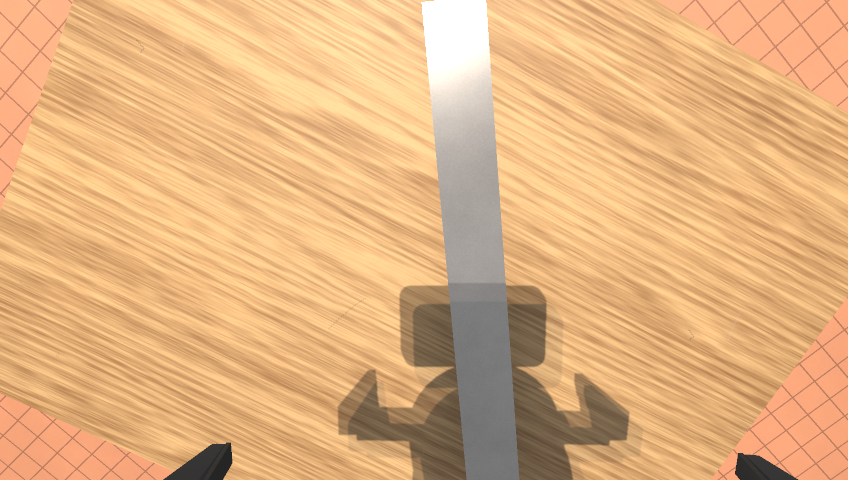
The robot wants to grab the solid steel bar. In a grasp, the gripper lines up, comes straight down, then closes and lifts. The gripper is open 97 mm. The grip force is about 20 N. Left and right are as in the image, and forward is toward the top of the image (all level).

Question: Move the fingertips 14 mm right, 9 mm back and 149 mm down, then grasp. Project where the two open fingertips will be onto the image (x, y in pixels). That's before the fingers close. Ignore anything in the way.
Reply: (380, 273) and (590, 277)

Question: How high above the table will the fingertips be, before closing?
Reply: 30 mm

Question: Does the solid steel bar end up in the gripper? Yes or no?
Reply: No
